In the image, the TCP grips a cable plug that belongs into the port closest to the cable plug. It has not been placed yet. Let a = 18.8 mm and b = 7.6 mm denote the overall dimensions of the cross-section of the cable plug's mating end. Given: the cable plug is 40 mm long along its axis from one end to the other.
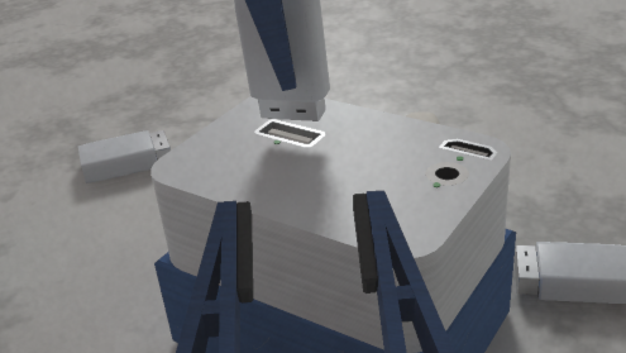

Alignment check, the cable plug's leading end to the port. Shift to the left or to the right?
Left

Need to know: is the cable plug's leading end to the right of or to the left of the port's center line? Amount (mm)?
Right, 1.7 mm

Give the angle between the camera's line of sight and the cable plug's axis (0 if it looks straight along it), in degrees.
62°

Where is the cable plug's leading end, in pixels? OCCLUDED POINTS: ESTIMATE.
(293, 114)

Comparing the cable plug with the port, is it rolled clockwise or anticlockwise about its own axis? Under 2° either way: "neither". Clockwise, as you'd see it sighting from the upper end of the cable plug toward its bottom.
Anticlockwise

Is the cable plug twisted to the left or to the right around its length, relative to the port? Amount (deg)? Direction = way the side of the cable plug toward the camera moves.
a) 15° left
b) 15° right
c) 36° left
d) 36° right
b

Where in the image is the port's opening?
(289, 132)

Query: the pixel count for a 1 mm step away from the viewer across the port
1.6

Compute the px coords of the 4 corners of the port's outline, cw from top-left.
(257, 132), (272, 121), (322, 133), (308, 145)

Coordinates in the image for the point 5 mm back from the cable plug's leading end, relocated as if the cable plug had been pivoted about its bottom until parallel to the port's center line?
(291, 99)

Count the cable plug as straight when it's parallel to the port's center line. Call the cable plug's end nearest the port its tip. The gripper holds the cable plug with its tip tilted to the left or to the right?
The tip is tilted to the right.

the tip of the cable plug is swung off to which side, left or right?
right

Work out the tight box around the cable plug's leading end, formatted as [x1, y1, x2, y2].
[260, 106, 326, 121]

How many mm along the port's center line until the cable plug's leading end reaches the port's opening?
7.0 mm

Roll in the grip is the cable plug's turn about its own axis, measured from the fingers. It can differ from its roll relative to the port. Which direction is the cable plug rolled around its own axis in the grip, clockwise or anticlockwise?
Clockwise

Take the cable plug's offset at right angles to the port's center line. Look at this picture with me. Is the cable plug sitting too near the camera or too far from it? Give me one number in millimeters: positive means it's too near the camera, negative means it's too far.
+1.3 mm

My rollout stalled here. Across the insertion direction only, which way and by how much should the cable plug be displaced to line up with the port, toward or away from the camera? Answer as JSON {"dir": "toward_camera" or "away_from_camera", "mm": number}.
{"dir": "away_from_camera", "mm": 1.3}

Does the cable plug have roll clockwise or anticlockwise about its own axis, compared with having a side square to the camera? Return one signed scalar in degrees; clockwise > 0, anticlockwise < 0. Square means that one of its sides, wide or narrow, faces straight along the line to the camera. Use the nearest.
23

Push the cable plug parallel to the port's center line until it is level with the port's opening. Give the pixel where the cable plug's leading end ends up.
(295, 134)

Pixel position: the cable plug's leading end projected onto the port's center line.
(287, 112)

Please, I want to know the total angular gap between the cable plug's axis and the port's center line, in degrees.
2°
